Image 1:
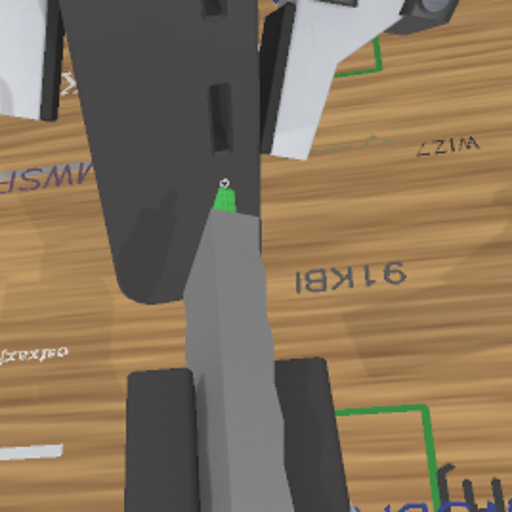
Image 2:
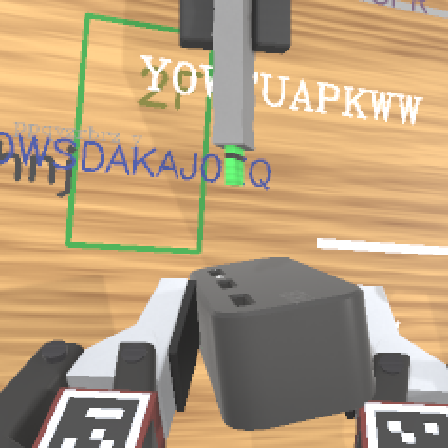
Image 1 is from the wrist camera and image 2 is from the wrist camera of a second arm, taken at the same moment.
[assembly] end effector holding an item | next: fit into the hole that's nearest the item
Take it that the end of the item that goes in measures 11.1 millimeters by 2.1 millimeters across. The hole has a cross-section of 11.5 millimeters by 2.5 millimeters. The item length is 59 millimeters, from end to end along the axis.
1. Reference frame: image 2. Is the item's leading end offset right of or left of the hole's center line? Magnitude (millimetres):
4.4 mm right
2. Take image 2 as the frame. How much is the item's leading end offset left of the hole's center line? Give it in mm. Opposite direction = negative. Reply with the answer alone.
-4.4
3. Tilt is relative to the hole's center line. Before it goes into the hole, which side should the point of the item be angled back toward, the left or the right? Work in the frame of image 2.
It should be angled back toward the right.
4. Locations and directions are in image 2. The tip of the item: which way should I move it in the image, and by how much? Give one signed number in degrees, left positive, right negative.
-8°
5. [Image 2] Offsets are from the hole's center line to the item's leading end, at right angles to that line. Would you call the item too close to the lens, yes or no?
No
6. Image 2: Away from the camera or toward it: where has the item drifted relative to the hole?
Away from it
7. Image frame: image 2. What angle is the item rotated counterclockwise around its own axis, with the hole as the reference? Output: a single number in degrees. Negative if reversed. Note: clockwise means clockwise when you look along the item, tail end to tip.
-19
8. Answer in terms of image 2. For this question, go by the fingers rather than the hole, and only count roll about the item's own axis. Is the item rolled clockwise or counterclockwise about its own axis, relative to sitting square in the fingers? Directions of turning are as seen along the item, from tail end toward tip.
Clockwise
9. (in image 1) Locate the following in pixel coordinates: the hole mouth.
(220, 121)
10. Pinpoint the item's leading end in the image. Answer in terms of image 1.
(216, 218)
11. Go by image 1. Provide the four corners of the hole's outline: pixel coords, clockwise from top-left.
(210, 88), (226, 85), (230, 151), (215, 154)
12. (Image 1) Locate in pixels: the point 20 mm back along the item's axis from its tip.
(223, 318)
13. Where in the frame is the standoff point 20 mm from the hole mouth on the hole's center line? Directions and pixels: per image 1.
(246, 199)
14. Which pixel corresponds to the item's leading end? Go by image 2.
(234, 185)
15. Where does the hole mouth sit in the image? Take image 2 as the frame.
(226, 283)
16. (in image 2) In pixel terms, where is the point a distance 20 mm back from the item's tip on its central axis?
(234, 93)
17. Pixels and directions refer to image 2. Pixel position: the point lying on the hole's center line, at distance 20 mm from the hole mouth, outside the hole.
(214, 191)
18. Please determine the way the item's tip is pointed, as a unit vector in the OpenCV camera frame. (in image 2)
[0.00, 1.00, 0.01]
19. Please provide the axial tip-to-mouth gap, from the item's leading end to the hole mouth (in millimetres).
20.8
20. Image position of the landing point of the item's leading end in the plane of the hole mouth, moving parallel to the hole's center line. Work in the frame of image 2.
(246, 279)
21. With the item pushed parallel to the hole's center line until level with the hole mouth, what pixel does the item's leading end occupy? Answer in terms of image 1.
(192, 135)
